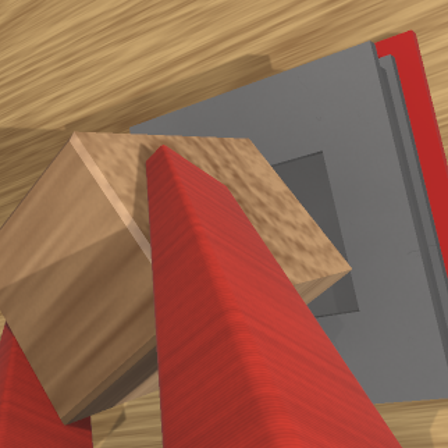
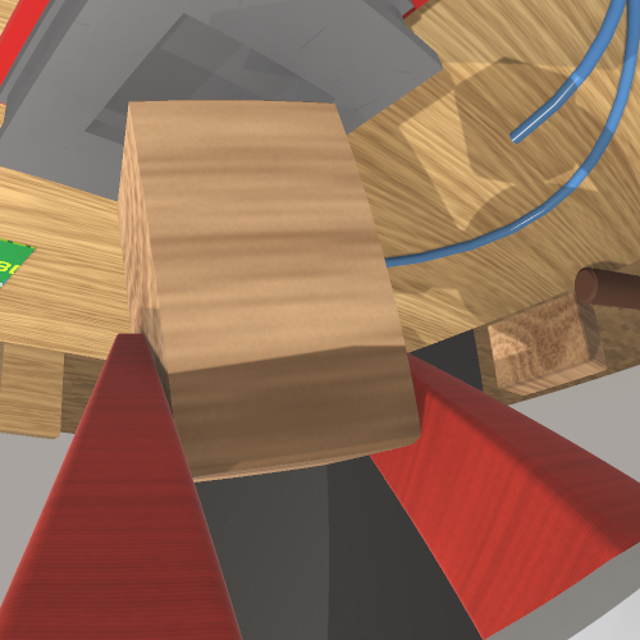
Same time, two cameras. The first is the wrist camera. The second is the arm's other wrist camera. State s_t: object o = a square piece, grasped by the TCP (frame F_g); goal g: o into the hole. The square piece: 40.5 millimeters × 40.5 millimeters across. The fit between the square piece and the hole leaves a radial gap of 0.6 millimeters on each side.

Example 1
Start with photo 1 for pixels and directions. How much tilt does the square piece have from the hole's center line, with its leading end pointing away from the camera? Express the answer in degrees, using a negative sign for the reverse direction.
-8.0
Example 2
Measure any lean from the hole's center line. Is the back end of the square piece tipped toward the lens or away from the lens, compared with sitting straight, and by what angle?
Away from the lens, 8.0°
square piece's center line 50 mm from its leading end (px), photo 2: (258, 384)
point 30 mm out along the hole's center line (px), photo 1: (216, 255)
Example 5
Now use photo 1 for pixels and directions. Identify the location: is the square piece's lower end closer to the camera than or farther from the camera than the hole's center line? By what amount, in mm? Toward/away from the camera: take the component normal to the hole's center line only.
farther, 0.2 mm
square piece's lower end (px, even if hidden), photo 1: (243, 252)
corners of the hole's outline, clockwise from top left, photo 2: (183, 12), (336, 98), (223, 184), (84, 131)
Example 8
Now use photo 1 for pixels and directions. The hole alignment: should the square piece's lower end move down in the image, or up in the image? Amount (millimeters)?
up, 0.4 mm
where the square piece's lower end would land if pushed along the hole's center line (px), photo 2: (210, 111)
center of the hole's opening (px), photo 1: (263, 247)
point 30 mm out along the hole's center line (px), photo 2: (218, 222)
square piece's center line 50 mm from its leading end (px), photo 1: (118, 274)
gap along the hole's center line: 13.1 mm
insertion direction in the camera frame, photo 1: [0.58, -0.07, 0.81]
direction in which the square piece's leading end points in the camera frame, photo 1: [0.69, -0.09, 0.72]
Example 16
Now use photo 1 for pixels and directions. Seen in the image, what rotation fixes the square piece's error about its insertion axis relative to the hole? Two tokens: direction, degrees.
clockwise 26.5
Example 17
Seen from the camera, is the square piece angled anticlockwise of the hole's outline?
Yes
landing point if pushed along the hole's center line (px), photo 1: (262, 249)
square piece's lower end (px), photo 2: (215, 155)
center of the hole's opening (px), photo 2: (208, 111)
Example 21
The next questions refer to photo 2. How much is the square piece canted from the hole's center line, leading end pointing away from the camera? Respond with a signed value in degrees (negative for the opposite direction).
-5.3
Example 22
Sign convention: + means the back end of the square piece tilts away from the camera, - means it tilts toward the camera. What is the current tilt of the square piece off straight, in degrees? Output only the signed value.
+5.3
